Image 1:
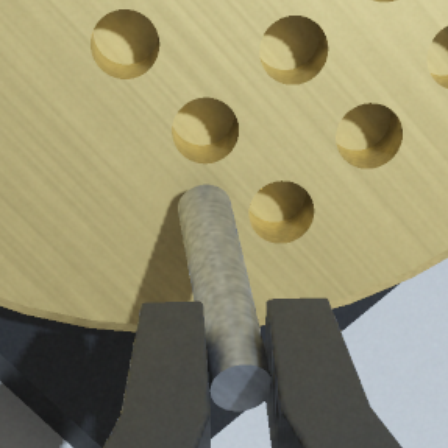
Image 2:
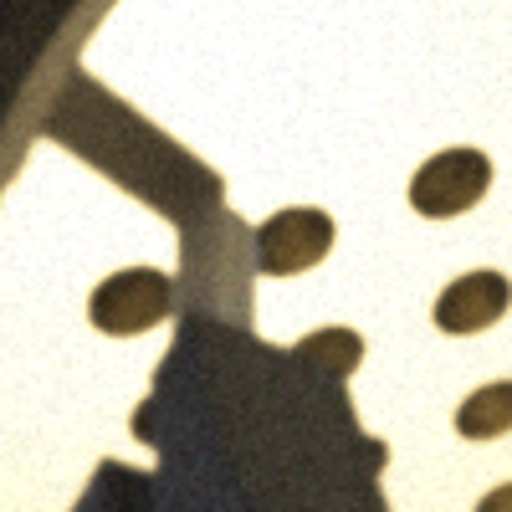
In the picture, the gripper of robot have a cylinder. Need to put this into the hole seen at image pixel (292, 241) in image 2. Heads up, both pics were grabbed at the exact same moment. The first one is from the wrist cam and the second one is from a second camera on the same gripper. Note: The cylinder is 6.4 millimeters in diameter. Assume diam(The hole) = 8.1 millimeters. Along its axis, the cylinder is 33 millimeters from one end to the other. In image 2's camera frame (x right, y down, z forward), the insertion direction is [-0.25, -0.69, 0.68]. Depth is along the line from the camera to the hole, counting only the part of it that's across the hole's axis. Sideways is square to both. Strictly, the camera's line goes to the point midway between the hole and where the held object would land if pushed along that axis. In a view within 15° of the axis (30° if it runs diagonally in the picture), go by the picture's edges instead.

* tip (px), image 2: (215, 236)
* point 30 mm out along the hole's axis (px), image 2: (423, 495)
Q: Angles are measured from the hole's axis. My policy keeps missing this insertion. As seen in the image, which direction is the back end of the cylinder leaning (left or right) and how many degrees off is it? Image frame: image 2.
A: Left, 14 degrees
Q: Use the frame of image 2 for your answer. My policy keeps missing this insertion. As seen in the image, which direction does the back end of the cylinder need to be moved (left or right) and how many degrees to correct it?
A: Right, 14 degrees
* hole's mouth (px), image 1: (205, 130)
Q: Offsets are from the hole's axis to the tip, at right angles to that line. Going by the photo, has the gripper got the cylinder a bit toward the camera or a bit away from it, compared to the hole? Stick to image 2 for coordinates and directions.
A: A bit toward the camera, 6.7 mm.
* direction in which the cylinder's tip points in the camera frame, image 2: [0.06, -0.66, 0.75]
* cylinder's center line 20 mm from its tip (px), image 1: (225, 310)
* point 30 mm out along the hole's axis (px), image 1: (217, 204)
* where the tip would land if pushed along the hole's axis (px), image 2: (205, 214)
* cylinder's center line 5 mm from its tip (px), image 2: (215, 273)
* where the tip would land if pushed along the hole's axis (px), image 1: (203, 199)
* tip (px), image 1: (204, 207)
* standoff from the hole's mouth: 3.0 mm
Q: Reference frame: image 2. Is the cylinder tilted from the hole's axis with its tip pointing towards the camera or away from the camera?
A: away
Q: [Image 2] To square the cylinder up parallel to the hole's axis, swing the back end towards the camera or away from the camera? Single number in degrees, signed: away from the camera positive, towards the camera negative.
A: 11
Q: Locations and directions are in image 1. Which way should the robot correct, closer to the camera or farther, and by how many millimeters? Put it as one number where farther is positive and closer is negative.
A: -8.4 mm
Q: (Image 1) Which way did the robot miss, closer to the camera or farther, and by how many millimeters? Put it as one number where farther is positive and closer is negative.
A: +8.4 mm
